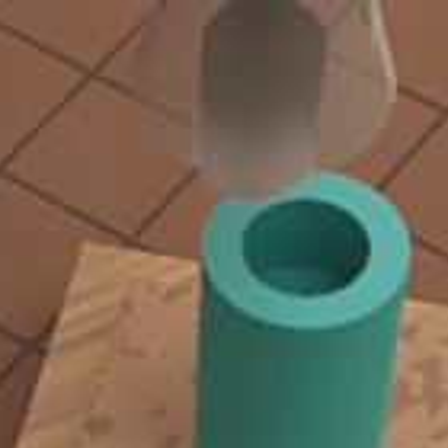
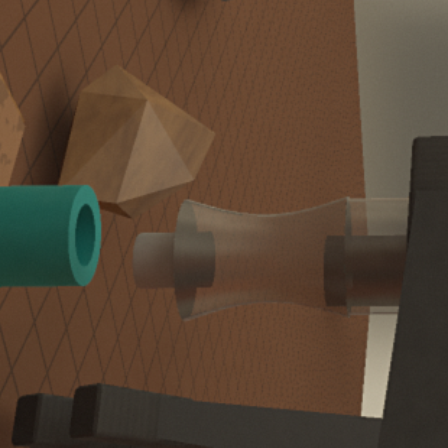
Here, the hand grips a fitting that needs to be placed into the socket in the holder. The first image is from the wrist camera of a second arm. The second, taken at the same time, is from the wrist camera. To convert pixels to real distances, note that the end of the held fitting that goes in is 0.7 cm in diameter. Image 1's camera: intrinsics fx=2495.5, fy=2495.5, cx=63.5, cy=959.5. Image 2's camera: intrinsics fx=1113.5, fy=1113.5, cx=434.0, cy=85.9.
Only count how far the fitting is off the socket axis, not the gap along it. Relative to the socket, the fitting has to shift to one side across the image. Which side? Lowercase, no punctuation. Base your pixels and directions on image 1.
right
